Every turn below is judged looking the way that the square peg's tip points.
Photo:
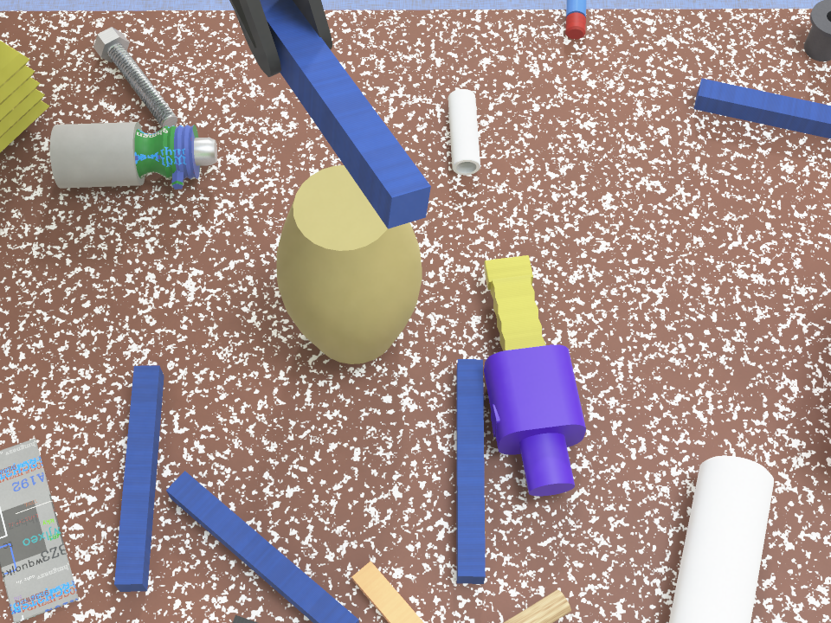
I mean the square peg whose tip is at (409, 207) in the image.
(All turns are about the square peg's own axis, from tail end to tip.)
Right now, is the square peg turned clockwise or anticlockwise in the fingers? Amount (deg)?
14° anticlockwise
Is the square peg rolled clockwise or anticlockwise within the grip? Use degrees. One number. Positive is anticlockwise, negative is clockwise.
14
